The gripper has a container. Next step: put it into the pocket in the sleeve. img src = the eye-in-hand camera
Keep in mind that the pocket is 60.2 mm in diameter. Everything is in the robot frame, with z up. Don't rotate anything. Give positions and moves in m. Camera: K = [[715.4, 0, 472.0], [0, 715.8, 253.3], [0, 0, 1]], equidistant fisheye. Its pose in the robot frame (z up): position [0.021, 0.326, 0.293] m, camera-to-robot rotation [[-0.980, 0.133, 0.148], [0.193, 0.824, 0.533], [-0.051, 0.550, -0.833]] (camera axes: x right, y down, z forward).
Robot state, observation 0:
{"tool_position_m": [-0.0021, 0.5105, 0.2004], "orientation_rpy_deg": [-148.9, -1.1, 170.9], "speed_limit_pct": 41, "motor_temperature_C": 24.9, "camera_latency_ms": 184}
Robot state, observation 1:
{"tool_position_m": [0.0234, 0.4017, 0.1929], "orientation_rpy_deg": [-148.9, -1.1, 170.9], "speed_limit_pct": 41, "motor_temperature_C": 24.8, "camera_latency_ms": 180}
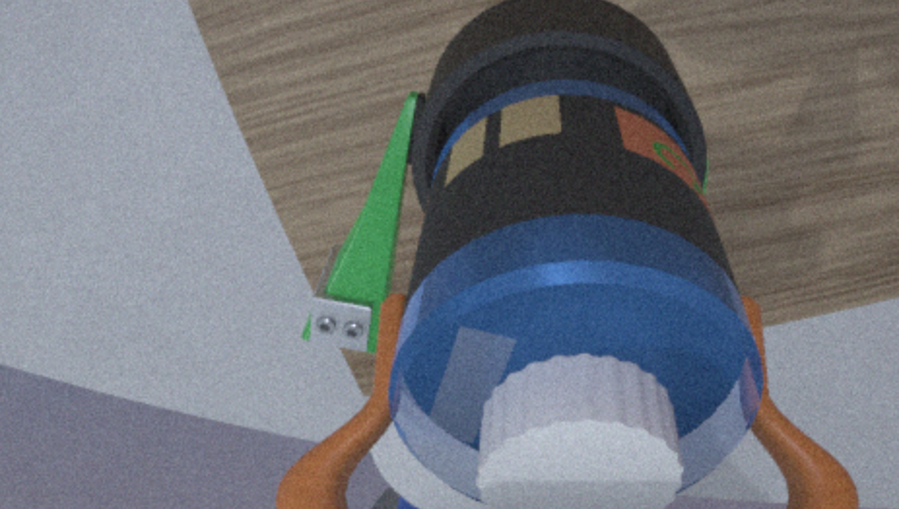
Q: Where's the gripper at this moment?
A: [0.0234, 0.4017, 0.1929]

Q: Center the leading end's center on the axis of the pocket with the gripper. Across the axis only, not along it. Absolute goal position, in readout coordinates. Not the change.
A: [0.0238, 0.4019, 0.1929]

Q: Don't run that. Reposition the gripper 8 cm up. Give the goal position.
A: [0.0234, 0.4017, 0.2729]
